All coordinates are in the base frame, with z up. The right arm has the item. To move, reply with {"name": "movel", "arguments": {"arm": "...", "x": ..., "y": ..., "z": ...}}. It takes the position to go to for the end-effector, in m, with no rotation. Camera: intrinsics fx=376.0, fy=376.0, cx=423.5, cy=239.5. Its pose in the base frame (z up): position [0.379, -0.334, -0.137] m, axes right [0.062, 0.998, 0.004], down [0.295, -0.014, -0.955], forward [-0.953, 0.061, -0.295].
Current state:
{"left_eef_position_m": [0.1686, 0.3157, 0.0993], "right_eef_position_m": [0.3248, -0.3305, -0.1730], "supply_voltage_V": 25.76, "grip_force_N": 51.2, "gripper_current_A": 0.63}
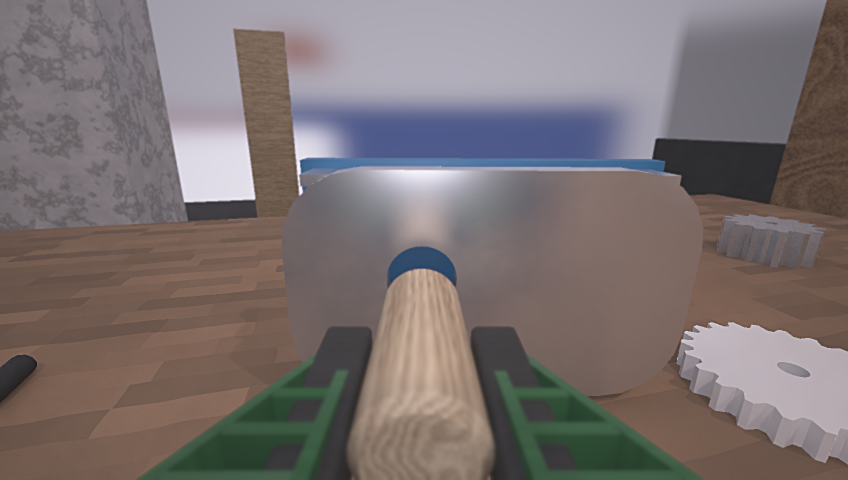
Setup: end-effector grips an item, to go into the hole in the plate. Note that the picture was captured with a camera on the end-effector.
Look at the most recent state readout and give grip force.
51.2 N

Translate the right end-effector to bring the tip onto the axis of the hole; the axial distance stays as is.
{"name": "movel", "arguments": {"arm": "right", "x": 0.3248, "y": -0.3306, "z": -0.1721}}

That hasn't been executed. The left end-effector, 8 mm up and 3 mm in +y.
{"name": "movel", "arguments": {"arm": "left", "x": 0.1686, "y": 0.3187, "z": 0.1073}}
